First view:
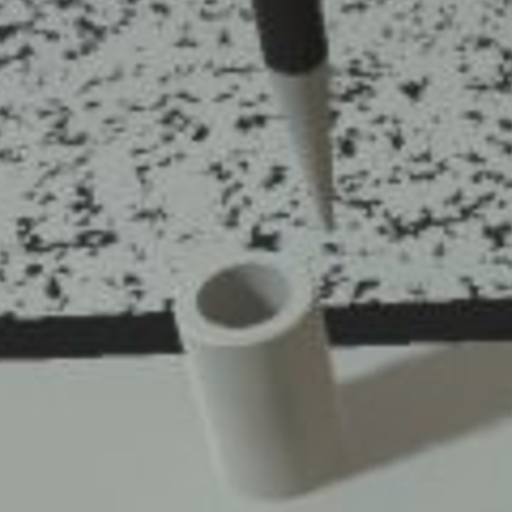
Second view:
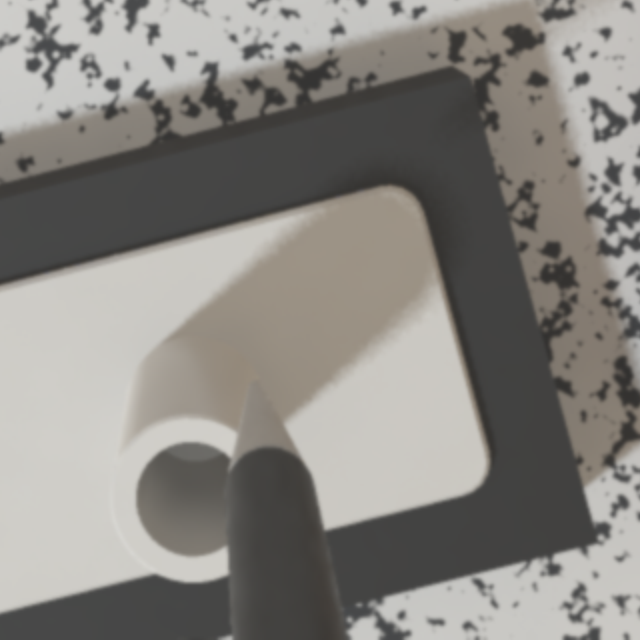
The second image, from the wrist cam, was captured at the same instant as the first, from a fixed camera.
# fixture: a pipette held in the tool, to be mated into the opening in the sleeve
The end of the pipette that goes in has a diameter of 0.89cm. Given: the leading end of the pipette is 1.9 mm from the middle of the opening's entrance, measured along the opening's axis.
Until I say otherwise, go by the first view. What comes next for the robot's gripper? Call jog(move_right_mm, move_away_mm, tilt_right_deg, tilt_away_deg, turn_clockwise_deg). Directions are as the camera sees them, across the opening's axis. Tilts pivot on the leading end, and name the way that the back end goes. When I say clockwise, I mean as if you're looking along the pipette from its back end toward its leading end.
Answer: jog(-13.9, -8.8, -1, 0, 0)
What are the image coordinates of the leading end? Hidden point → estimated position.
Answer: [328, 228]
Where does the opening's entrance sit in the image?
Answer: [244, 295]
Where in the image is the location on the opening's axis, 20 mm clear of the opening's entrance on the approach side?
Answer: [218, 188]
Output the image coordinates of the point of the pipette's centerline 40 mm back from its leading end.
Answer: [287, 4]
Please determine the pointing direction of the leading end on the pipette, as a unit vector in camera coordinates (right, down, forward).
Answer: [0.02, 0.71, 0.70]
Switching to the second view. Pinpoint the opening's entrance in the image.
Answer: [192, 499]
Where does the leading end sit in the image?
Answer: [255, 387]
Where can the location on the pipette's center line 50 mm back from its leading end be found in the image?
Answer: [281, 578]
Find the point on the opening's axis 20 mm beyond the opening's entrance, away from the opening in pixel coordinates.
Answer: [189, 574]
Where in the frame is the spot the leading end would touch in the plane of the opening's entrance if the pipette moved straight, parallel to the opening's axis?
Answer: [255, 382]
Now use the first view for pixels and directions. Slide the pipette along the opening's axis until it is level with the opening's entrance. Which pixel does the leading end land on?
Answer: [330, 238]
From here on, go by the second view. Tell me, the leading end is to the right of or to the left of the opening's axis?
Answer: Right
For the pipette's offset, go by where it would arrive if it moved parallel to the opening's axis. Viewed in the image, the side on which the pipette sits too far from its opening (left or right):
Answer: Right
